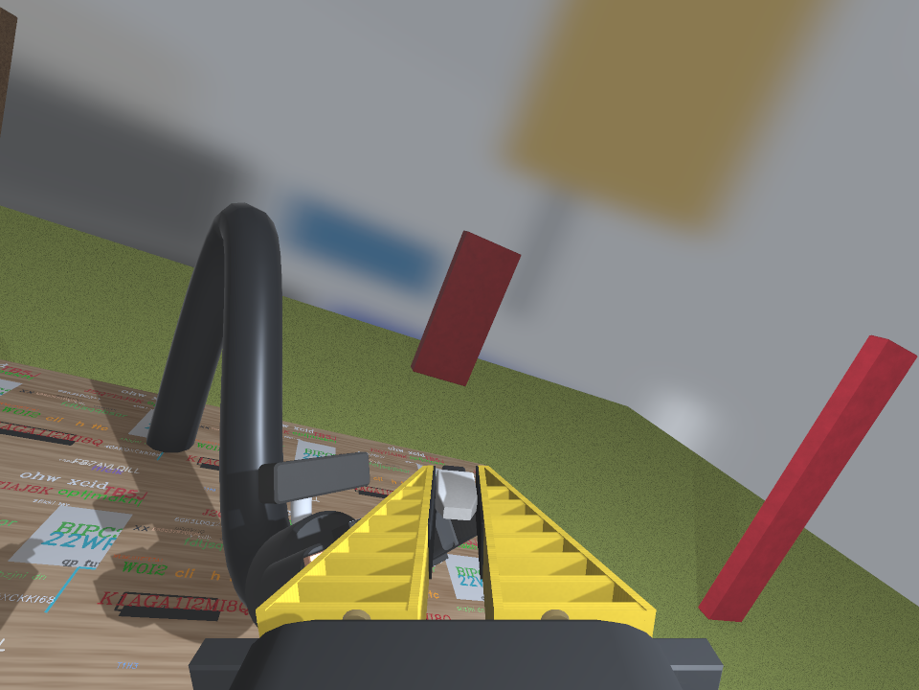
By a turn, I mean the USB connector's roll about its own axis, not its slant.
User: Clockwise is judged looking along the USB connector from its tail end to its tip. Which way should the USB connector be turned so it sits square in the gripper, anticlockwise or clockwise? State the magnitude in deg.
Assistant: Anticlockwise, 6 deg

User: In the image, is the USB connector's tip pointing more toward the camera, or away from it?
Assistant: Away
